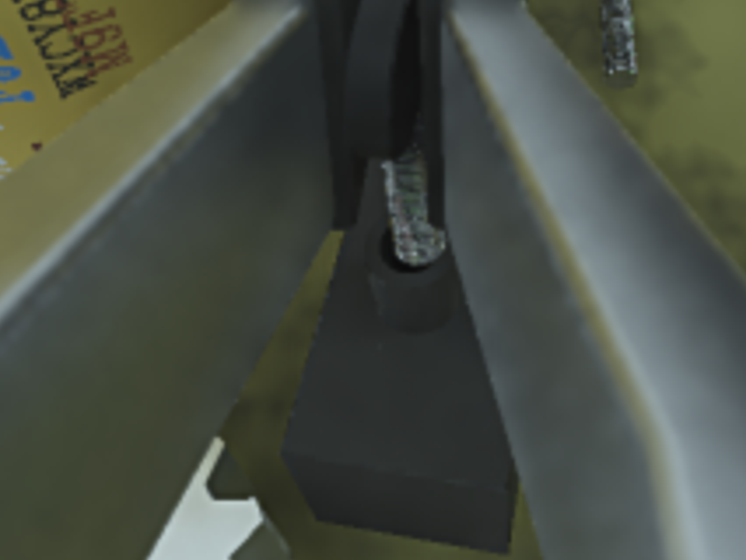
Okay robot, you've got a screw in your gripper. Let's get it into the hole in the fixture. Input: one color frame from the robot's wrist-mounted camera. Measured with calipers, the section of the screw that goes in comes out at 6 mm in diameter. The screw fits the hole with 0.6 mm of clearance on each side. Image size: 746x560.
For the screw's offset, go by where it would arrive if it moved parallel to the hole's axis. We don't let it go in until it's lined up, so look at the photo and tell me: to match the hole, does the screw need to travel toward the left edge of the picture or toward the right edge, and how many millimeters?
Toward the left edge, 1 mm
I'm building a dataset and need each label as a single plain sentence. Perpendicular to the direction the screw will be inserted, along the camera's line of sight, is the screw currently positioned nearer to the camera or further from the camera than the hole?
It is positioned nearer to the camera.
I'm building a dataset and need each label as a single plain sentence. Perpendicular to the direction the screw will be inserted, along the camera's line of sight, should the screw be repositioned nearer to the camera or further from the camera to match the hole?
It should be repositioned further from the camera.
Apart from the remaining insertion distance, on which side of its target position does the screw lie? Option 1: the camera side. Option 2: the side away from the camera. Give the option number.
1
